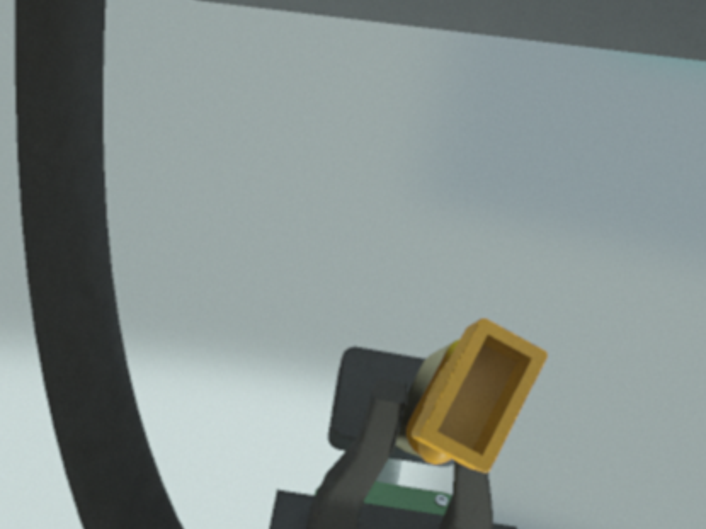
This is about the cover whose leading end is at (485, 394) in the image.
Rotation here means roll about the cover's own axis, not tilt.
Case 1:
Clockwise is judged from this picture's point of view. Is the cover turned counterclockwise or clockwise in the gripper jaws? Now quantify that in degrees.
clockwise, 19°
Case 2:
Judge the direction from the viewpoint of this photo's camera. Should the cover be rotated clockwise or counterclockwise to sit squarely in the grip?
counterclockwise
